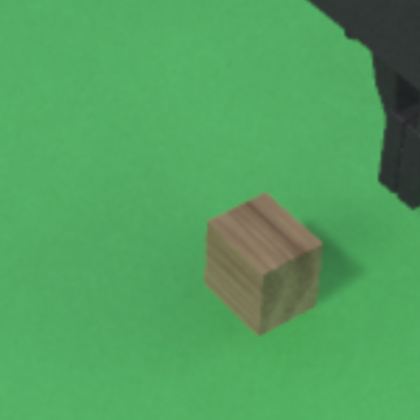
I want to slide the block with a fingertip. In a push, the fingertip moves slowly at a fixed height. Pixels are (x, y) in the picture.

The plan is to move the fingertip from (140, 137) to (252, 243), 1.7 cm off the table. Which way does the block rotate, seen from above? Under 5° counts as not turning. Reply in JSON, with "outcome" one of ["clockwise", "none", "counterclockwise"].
{"outcome": "none"}
